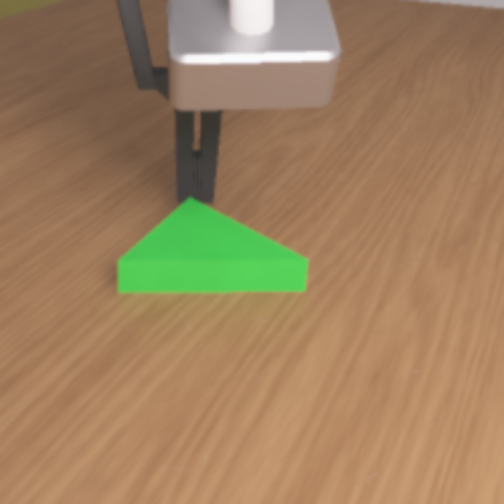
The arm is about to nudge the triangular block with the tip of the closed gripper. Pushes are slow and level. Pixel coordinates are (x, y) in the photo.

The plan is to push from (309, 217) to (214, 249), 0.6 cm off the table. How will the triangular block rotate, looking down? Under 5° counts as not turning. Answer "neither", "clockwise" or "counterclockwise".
neither
